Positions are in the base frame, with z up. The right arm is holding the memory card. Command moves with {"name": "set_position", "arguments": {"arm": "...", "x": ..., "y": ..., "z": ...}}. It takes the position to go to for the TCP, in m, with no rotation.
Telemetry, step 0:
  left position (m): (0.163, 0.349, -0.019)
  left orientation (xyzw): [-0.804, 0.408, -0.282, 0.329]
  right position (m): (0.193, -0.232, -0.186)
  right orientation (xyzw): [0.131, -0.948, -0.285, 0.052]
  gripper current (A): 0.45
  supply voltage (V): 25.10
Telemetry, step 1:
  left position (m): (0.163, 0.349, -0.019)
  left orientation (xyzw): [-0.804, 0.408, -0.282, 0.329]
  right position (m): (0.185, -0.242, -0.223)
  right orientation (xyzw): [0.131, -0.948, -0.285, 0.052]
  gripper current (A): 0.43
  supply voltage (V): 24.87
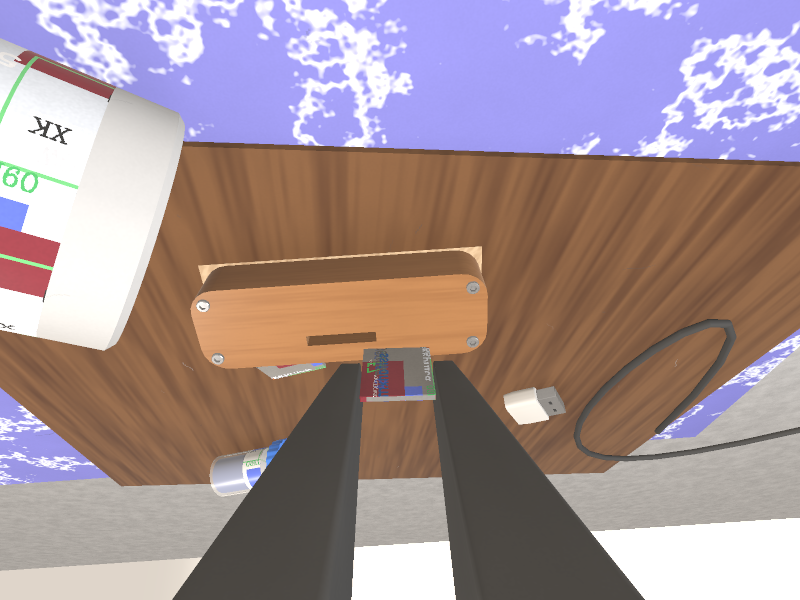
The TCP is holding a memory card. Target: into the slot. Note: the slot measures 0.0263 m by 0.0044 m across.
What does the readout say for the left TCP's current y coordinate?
0.349
